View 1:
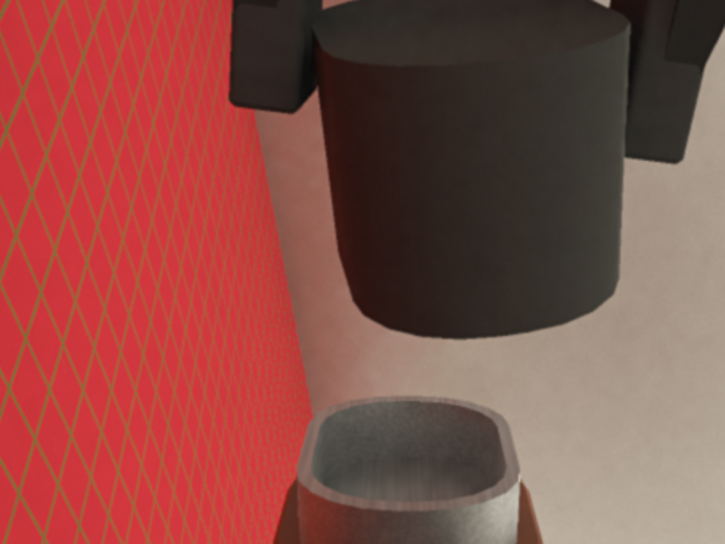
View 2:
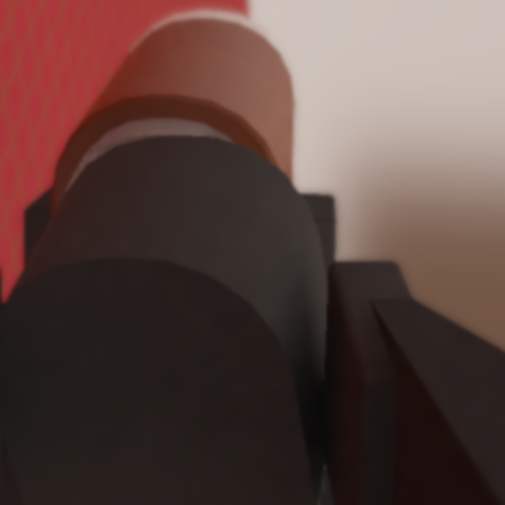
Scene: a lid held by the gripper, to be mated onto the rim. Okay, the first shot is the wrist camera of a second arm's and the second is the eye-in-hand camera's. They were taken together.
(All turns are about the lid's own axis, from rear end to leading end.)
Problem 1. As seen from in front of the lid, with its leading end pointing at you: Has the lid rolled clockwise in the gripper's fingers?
Yes

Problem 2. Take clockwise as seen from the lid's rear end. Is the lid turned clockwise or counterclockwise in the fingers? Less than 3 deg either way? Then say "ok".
Counterclockwise

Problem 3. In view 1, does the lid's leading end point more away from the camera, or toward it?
Away

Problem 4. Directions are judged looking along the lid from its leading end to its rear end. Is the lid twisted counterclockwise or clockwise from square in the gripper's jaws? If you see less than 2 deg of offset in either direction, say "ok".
Clockwise
